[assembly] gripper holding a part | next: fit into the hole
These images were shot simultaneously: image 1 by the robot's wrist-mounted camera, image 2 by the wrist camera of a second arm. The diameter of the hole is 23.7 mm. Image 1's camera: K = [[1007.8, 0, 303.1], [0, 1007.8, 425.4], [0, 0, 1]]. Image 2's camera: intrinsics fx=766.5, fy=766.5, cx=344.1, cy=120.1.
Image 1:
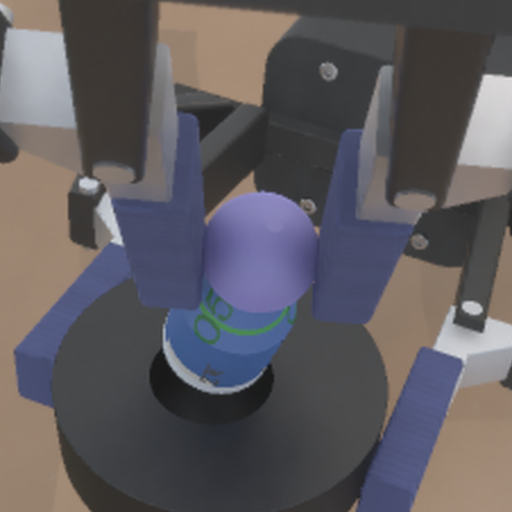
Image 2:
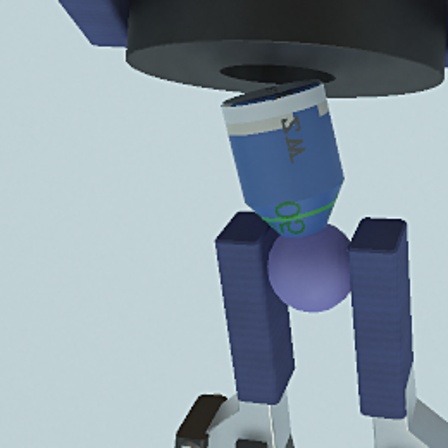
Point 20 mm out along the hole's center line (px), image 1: (214, 301)
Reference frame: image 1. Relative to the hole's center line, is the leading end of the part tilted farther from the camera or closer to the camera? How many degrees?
Farther, 19°
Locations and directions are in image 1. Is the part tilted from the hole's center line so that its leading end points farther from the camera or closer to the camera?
Farther
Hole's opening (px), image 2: (278, 75)
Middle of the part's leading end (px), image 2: (271, 91)
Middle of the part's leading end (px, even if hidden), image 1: (216, 343)
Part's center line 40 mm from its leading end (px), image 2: (315, 279)
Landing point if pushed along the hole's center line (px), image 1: (216, 357)
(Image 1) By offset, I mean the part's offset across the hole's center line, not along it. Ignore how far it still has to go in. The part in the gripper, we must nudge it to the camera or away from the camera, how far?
To the camera, 4.7 mm.
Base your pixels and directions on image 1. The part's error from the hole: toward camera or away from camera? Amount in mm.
Away from camera, 4.7 mm.
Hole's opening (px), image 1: (211, 375)
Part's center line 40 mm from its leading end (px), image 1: (264, 244)
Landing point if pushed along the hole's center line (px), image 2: (272, 71)
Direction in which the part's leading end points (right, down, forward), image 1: [-0.26, 0.30, 0.92]
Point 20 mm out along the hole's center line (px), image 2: (272, 172)
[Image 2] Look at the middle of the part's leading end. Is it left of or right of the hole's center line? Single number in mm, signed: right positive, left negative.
-1.2
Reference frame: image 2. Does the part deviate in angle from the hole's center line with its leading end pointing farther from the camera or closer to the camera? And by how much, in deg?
Closer, 14°
